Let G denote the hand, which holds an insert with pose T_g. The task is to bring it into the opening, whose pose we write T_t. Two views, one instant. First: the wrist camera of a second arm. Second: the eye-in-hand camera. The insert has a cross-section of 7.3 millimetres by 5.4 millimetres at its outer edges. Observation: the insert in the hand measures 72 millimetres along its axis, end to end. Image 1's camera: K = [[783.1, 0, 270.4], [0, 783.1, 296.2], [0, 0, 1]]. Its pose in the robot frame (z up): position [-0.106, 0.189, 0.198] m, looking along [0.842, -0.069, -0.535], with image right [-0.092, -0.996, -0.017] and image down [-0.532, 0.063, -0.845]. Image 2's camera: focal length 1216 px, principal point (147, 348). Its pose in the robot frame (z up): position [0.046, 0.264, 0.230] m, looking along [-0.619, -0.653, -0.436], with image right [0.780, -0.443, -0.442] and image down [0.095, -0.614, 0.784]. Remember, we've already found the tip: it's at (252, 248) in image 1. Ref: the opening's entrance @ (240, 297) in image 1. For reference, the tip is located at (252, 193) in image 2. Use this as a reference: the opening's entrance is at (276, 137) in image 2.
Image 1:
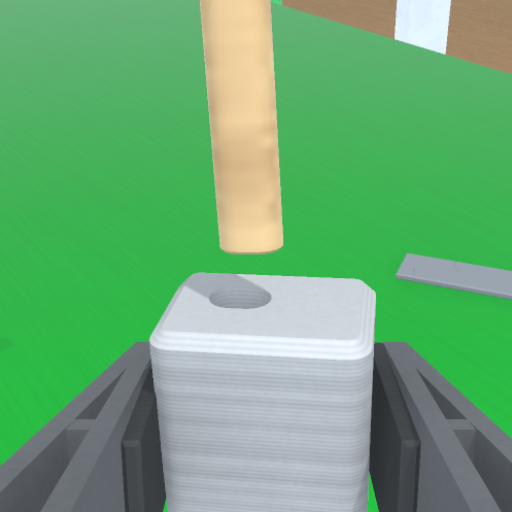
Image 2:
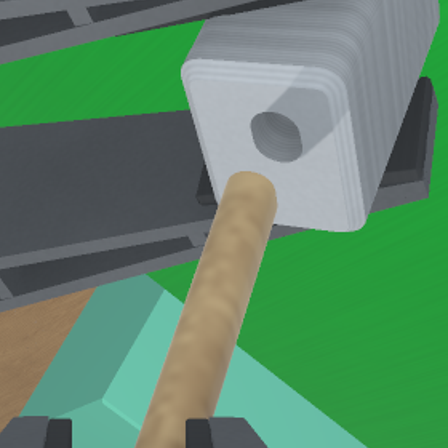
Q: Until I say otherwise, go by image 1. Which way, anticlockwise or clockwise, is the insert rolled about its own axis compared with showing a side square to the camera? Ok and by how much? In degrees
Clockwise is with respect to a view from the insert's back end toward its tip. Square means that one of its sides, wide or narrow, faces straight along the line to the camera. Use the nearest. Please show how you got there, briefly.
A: Across its tip, its midline runs from (221, 248) to (282, 248)
Square to the camera, that would run from (220, 250) to (283, 246)
So it's rolled about 14° clockwise
So: Clockwise, 14°

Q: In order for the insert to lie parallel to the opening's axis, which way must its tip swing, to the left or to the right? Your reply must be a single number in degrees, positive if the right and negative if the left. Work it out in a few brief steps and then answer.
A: Tip at (252, 248)
20 mm back along its center line: (239, 66)
If it were straight, that would be at (245, 68)
The difference has a component of 5.3 px to the left
At about 9.63 px/mm, that's 5.3 / 9.63 = 0.6 mm
Its back end leans asin(0.6 / 20) = 2° that way, so its tip points to the right
So: -2

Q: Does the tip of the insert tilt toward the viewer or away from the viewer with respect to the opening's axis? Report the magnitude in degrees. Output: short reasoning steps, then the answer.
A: If it were straight, the insert would be seen about 67° from end-on
It's seen about 73° from end-on
Its back end leans 73 - 67 = 6° away from the viewer, so its tip points toward the viewer
So: Toward, 6°

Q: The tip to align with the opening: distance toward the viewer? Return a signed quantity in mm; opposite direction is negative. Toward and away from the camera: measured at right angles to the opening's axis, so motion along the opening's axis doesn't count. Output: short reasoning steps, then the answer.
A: Image 1: tip at (252, 248), opening at (240, 297)
Image 2: tip at (252, 193), opening at (276, 137)
Let g be the gap along the axis, d the offset away from image 1's camera, and s the offset to the right in image 1
s ≈ 1.6 mm
In image 1 it looks 5.6 mm out along the axis: 0.89 g + 0.45 d = 5.6
In image 2 it looks 0.1 mm across the axis (right is positive): 0.8 d + 0.6 s = 0.1
Solving: g = 6.8 mm, d = -1.1 mm
So: -1.1
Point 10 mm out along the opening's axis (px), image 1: (236, 218)
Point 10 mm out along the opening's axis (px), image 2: (246, 205)
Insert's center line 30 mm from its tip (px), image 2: (178, 420)
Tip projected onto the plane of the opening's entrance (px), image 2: (272, 148)
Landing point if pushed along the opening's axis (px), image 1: (254, 301)
